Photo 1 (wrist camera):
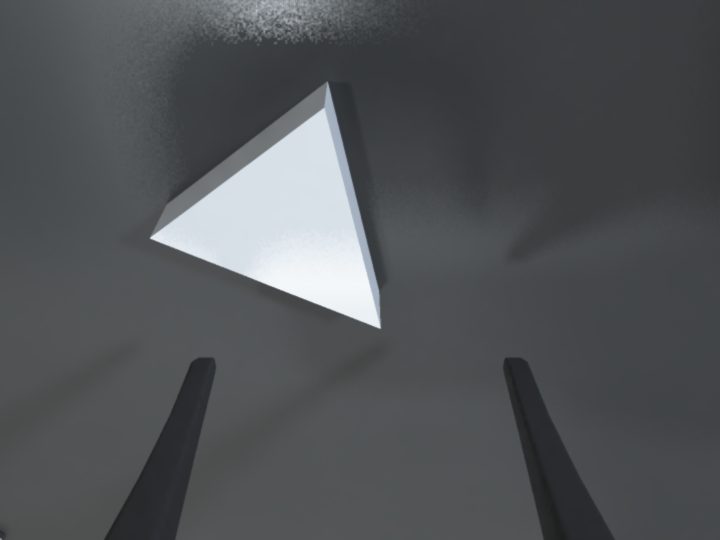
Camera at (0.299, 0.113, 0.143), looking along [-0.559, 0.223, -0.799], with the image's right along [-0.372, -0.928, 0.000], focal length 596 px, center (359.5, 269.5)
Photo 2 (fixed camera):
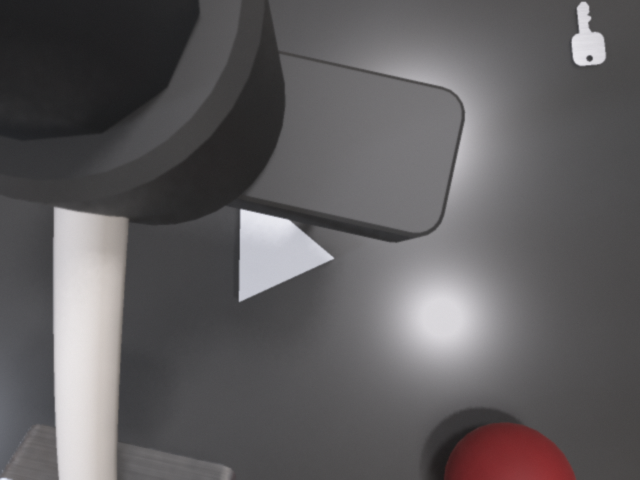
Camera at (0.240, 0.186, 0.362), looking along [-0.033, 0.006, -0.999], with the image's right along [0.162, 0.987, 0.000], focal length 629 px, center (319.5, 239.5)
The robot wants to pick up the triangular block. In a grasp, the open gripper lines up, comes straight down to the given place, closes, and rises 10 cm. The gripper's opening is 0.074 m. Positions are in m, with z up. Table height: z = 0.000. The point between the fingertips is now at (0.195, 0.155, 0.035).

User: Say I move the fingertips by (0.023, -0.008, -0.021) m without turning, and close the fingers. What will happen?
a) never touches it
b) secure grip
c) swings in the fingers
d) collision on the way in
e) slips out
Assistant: d

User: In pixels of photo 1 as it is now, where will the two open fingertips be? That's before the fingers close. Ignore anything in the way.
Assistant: (214, 237) and (498, 237)

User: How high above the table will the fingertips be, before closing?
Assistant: 0.014 m
